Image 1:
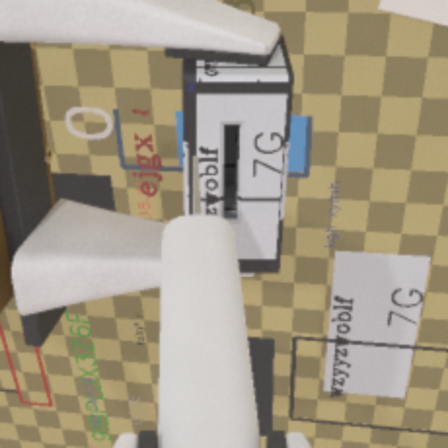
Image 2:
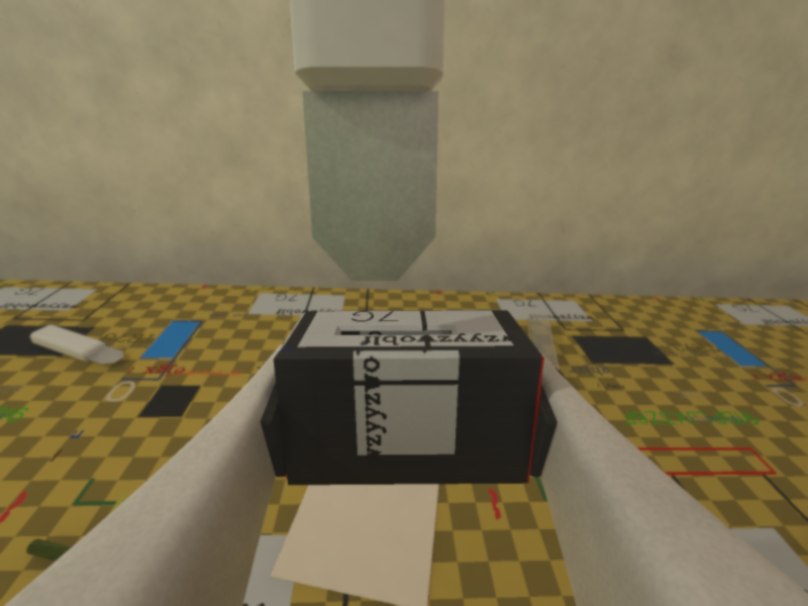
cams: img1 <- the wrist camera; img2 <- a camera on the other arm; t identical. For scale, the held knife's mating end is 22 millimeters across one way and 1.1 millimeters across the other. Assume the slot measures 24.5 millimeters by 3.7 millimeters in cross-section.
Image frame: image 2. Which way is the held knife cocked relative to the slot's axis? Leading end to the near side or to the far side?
Near side

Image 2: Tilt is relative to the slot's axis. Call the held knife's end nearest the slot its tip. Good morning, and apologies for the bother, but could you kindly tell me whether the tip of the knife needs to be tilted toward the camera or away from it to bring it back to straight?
Away

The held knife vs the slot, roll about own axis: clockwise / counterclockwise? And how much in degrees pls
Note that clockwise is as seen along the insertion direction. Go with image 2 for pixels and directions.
0.0°

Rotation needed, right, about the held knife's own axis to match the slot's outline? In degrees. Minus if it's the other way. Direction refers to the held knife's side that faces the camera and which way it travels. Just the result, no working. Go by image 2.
0.0

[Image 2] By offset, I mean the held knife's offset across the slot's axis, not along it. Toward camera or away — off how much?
8.4 mm toward the camera.

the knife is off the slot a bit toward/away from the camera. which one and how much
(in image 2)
toward, 8.4 mm
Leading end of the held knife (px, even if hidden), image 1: [194, 187]
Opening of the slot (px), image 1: [231, 175]
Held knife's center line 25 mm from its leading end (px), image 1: [197, 246]
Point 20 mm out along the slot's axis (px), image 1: [233, 216]
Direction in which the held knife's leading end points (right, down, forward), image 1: [-0.04, -0.64, 0.77]
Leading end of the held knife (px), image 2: [375, 280]
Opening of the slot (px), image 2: [396, 330]
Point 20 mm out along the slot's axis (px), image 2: [395, 238]
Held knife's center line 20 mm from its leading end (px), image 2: [372, 166]
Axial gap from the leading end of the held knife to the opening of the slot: 13.6 mm
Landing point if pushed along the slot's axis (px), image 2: [376, 347]
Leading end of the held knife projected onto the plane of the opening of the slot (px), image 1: [195, 160]

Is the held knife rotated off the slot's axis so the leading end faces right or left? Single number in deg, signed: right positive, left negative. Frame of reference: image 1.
-1.6

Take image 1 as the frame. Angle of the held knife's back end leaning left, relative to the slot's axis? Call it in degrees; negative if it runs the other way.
-1.6
